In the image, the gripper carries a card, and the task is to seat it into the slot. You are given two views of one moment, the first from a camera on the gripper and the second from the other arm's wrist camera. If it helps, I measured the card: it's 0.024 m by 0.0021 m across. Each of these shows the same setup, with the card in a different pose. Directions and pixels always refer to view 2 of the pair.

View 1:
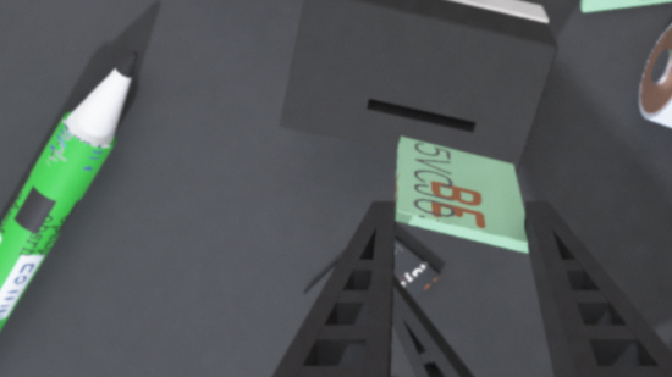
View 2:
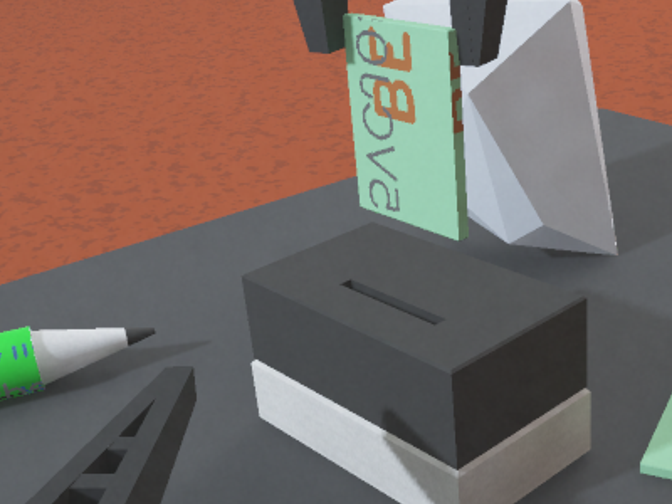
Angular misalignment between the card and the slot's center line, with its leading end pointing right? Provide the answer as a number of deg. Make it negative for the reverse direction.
0

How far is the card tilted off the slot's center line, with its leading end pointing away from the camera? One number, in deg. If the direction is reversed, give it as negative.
-1

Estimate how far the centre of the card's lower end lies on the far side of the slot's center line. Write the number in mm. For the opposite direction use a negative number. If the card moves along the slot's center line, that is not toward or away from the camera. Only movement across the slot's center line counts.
-5.4

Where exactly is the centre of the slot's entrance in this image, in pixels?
(390, 301)

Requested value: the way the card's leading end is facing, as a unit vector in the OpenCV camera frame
[0.06, 0.91, 0.41]

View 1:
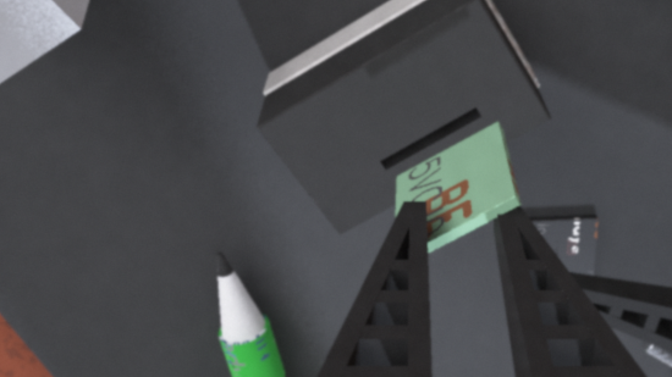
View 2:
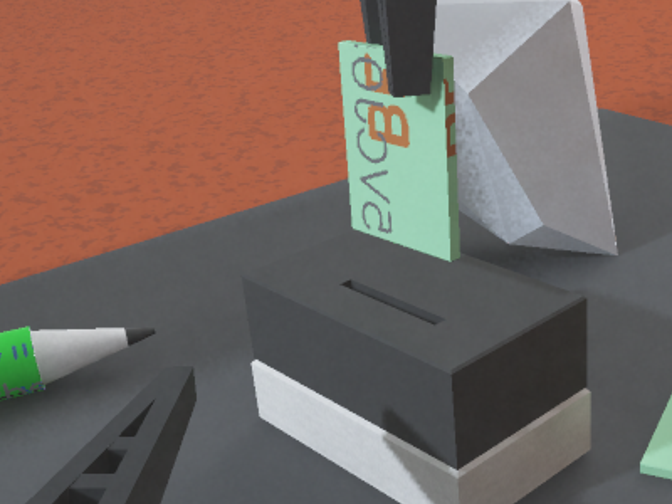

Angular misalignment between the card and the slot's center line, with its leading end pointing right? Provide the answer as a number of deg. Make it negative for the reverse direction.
-1

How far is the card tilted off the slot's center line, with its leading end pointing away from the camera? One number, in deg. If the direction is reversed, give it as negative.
-3

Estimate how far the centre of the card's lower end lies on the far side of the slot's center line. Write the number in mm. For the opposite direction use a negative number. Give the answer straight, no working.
-2.7

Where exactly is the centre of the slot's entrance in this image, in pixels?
(390, 301)

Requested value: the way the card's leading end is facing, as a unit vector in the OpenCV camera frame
[0.04, 0.92, 0.38]

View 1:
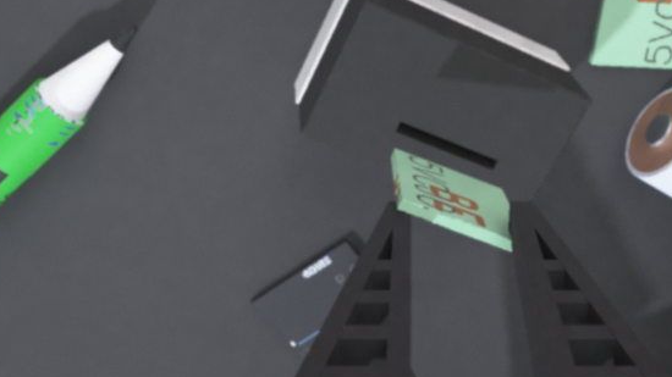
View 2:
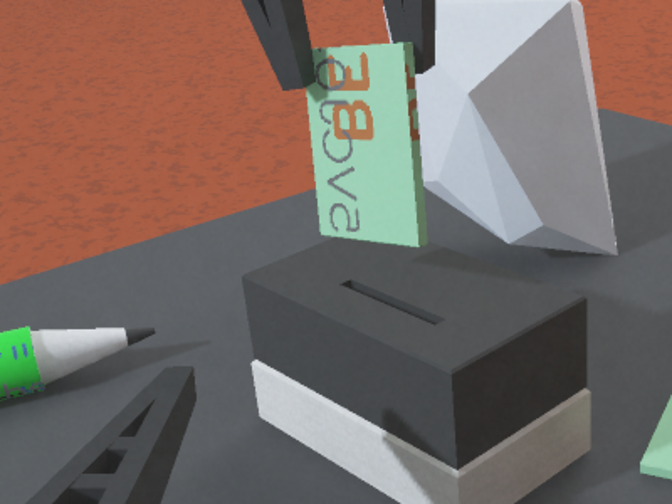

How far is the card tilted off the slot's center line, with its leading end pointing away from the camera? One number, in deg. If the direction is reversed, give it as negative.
-12

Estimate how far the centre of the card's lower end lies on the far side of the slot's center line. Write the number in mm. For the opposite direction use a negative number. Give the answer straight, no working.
0.5

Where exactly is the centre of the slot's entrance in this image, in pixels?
(390, 301)

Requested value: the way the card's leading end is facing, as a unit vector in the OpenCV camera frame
[0.07, 0.97, 0.23]
